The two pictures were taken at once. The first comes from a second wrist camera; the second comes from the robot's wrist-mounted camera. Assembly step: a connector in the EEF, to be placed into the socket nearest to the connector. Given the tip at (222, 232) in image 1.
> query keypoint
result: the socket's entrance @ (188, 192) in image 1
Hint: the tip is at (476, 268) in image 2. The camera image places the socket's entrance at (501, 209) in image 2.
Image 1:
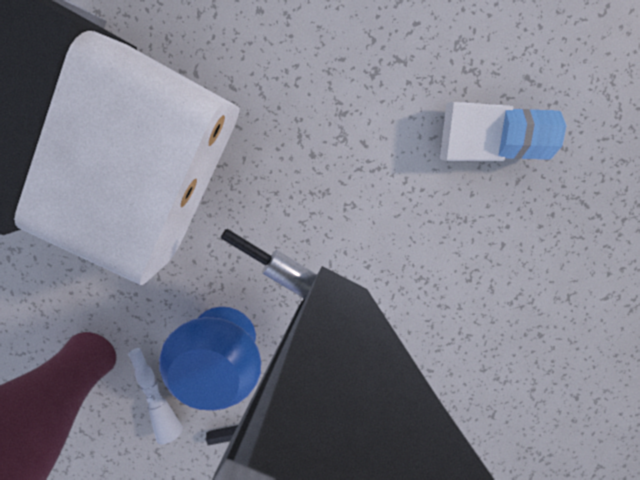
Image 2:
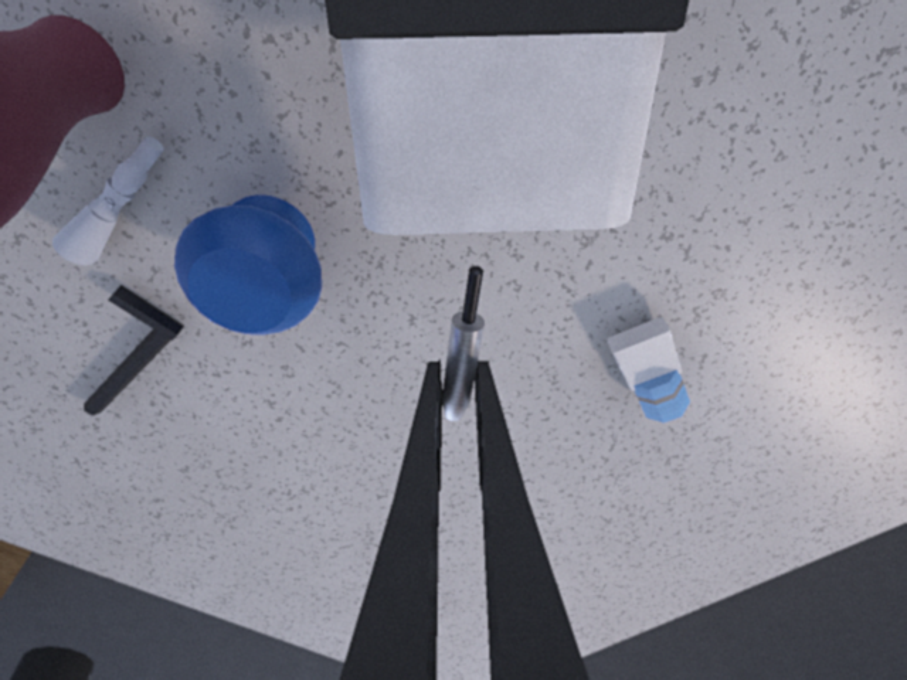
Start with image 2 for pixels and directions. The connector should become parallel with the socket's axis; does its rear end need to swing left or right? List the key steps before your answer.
Tip at (476, 268)
50 mm back along its center line: (456, 397)
If it were straight, that would be at (475, 406)
The difference has a component of 19.6 px left
At about 3.13 px/mm, that's 19.6 / 3.13 = 6.3 mm
Its rear end leans asin(6.3 / 50) = 7° that way, so its tip points right
Answer: Right

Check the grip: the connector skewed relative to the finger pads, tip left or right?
Right

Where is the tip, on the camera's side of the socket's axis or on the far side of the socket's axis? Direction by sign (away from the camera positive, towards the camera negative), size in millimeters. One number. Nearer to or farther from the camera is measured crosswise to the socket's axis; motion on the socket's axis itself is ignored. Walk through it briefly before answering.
Image 2: tip at (476, 268), socket at (501, 209)
Image 1: tip at (222, 232), socket at (188, 192)
Let g be the gap along the axis, d the offset away from image 2's camera, and s the offset to the right in image 2
s ≈ -6.0 mm
In image 2 it looks 15.1 mm out along the axis: 0.91 g - 0.41 d - 0.01 s = 15.1
In image 1 it looks 14.9 mm out along the axis: 0.98 g + 0.19 d - 0.08 s = 14.9
Solving: g = 15.3 mm, d = -2.8 mm
Answer: -2.8

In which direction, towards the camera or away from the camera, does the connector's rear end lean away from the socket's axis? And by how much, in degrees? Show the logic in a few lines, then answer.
Tip at (476, 268)
50 mm back along its center line: (456, 397)
If it were straight, that would be at (475, 406)
The difference has a component of 6.7 px away from the camera
At about 2.19 px/mm, that's 6.7 / 2.19 = 3.1 mm
Its rear end leans asin(3.1 / 50) = 4° that way, so its tip points towards the camera
Answer: 4 degrees away

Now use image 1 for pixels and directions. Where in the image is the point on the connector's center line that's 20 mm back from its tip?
(274, 264)

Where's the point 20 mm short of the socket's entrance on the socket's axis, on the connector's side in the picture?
(245, 221)

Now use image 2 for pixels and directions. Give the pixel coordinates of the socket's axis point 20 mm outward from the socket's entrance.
(498, 279)

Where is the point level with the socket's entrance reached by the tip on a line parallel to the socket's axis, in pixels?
(477, 213)

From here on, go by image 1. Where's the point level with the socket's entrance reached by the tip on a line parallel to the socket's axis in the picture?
(179, 210)

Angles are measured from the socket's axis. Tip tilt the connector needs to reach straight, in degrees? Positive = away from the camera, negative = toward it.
+6°

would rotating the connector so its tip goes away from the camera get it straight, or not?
yes
